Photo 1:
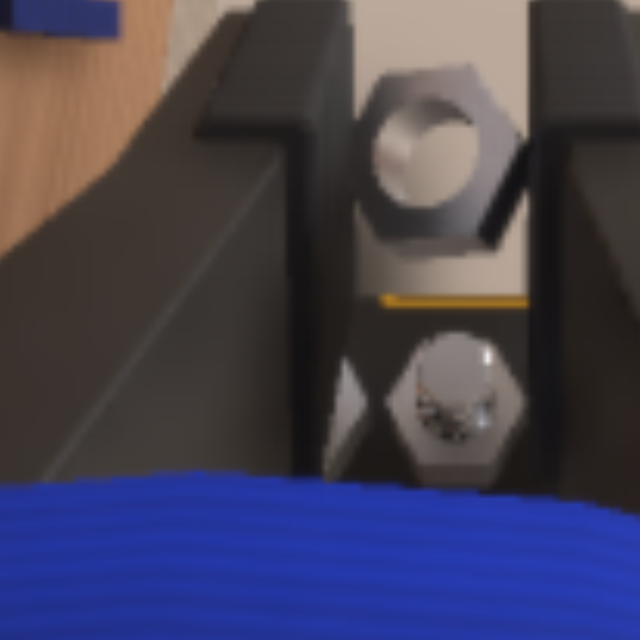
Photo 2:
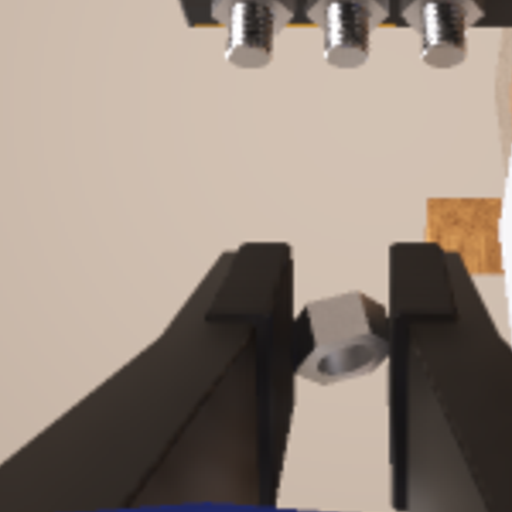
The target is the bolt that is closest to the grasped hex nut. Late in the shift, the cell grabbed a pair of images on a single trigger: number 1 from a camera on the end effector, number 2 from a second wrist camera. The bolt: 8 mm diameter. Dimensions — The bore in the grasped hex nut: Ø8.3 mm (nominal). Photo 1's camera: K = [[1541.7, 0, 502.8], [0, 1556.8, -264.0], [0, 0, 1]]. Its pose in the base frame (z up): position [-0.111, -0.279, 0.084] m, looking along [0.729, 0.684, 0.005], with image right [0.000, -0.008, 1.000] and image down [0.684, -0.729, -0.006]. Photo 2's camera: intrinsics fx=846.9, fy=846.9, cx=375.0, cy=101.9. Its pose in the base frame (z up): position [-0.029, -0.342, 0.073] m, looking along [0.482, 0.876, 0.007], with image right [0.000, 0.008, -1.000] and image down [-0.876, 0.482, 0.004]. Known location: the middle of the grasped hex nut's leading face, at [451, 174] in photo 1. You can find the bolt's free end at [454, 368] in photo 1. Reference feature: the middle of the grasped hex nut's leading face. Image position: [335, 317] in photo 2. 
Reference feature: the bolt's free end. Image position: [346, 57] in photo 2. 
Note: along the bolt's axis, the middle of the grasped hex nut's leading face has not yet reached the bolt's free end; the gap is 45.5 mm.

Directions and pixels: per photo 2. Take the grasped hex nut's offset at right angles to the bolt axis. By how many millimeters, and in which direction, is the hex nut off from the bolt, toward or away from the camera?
2.2 mm toward the camera
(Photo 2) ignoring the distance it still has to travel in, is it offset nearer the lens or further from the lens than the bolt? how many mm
nearer the lens, 2.2 mm
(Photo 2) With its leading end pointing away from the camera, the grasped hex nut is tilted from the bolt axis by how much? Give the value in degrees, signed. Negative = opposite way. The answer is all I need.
13
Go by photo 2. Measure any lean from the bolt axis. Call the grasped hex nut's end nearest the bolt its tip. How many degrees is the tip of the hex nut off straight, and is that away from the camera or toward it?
13°, away from the camera
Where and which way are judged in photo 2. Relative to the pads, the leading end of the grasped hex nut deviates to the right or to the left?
left
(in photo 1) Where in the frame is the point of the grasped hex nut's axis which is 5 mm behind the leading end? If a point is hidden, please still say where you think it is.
[432, 157]
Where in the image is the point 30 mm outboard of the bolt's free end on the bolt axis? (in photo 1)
[446, 235]
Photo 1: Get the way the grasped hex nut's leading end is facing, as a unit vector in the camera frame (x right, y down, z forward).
[0.26, 0.49, 0.83]
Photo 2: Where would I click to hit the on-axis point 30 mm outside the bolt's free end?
[343, 221]
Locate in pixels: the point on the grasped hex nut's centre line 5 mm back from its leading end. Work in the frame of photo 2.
[343, 348]
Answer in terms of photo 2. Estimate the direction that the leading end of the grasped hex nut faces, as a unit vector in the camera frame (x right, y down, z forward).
[-0.26, -0.72, 0.64]
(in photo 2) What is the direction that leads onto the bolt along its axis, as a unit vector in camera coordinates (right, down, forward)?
[0.00, -0.88, 0.48]
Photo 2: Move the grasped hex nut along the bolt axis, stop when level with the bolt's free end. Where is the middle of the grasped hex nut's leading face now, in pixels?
[341, 50]
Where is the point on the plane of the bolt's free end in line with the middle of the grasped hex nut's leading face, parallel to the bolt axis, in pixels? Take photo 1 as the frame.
[462, 391]
